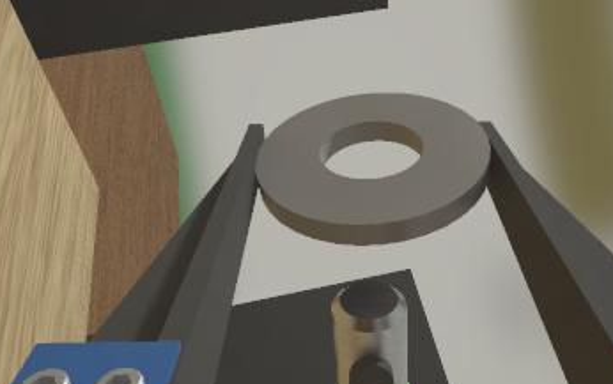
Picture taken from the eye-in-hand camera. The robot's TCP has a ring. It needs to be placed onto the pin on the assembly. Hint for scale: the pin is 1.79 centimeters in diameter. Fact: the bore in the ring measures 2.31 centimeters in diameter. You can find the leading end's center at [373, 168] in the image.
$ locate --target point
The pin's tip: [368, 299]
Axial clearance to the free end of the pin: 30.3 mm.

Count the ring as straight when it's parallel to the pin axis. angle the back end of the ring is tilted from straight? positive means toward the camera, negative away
+8°
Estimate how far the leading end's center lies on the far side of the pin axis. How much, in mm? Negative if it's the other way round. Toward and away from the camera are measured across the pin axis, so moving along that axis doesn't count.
7.7
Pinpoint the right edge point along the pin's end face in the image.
[398, 298]
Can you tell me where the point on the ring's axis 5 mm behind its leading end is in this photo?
[371, 150]
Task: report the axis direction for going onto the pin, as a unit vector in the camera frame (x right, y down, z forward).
[0.04, 0.92, 0.38]
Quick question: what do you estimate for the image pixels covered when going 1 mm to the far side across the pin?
2.8
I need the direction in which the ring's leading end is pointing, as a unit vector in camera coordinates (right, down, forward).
[0.10, 0.86, 0.51]
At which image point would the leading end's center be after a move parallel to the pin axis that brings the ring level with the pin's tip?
[376, 278]
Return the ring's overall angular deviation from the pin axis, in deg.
9
